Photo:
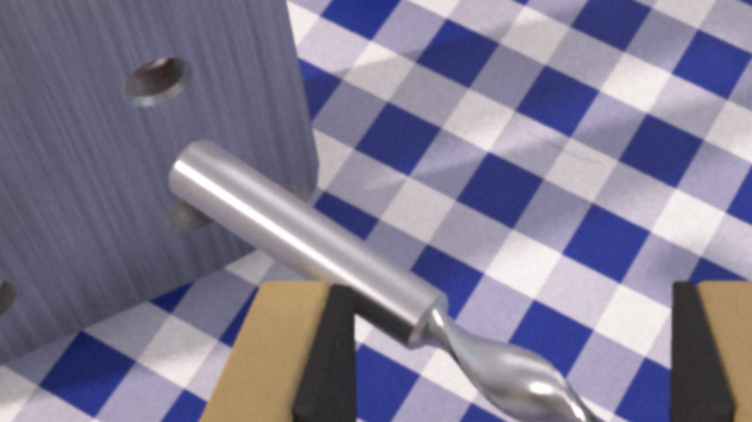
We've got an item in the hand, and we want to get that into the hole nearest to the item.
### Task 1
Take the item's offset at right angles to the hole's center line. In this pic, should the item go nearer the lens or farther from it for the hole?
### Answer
Farther
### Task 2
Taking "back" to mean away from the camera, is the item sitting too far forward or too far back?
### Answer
too far forward
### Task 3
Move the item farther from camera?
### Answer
Yes
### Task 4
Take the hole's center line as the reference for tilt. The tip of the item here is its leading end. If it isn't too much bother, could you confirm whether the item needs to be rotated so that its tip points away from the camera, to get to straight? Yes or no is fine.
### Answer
Yes
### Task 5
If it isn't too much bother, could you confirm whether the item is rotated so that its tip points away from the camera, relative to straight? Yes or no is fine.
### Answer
No
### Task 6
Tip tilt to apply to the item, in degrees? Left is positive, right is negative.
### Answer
-28°
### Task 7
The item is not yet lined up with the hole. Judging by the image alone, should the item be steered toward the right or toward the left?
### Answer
Toward the right
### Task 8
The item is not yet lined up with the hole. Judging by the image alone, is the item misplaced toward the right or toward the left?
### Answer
Toward the left
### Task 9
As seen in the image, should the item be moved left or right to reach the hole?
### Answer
Right
